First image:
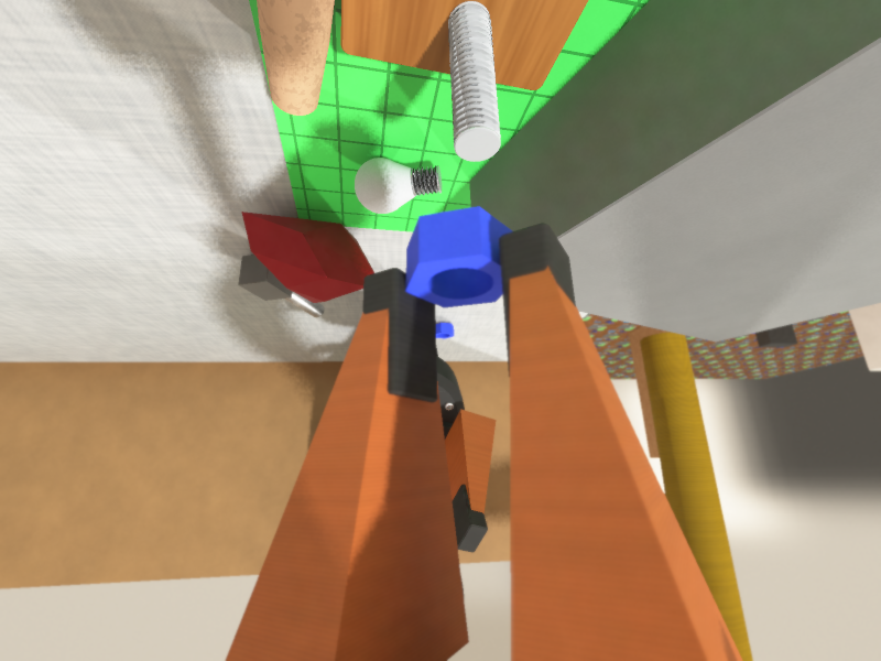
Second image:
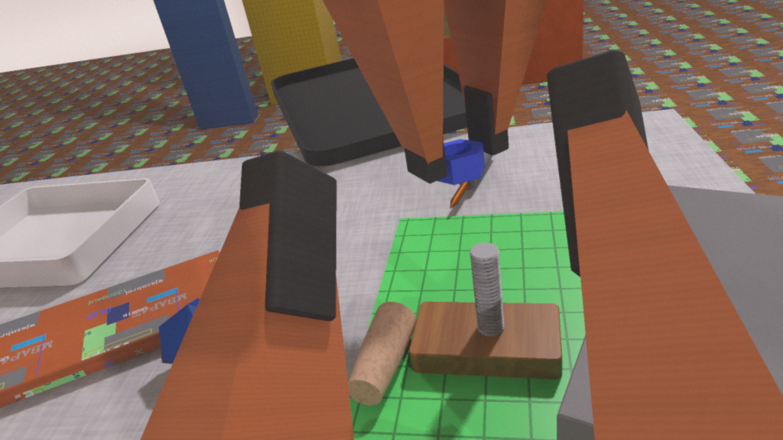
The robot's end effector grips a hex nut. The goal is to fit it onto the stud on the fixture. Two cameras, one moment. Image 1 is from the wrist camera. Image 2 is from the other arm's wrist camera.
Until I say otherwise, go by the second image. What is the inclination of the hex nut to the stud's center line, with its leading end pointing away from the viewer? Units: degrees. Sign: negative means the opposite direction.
-4
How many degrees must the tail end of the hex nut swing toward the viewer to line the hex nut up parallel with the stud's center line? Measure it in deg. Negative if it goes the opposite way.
4
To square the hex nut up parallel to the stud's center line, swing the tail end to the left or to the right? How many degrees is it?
1° right
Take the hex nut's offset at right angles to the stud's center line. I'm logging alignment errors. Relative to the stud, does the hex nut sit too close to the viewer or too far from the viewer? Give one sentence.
It sits too far from the viewer.
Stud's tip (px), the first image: x=477, y=146
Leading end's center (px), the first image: x=459, y=239
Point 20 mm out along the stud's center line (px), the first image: x=481, y=216
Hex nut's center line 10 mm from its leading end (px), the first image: x=460, y=283
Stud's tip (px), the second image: x=484, y=250
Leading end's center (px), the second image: x=458, y=173
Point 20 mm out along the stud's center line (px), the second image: x=480, y=208
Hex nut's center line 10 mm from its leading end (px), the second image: x=455, y=149
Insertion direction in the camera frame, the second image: [0.15, 0.85, 0.51]
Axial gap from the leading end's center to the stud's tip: 31 mm
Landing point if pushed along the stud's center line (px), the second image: x=465, y=239
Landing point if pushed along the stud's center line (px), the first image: x=453, y=115
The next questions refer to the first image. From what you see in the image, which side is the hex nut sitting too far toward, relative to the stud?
The left
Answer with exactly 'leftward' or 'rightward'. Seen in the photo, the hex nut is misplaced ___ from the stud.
leftward
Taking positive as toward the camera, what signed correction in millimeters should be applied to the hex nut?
-10 mm
